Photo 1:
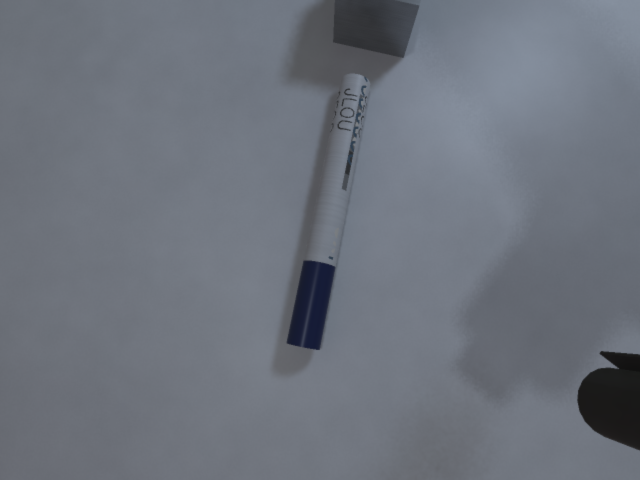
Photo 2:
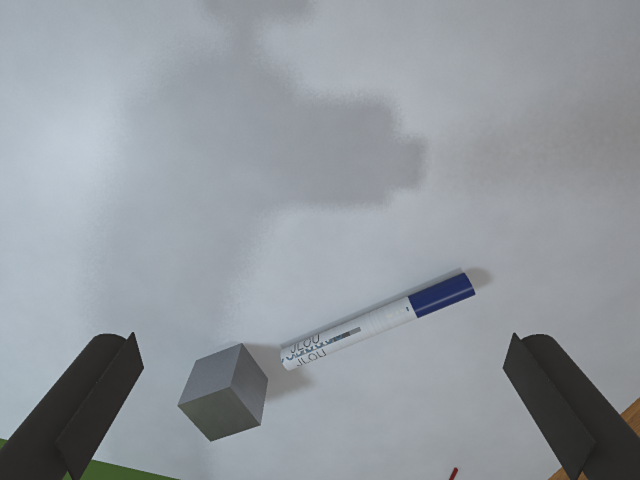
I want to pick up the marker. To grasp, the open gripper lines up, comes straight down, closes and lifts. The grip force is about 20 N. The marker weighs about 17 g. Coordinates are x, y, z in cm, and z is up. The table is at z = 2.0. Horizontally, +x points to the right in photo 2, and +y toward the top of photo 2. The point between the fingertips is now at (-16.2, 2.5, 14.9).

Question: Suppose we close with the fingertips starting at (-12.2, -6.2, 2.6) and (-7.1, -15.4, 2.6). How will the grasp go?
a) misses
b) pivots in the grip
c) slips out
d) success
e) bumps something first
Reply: e
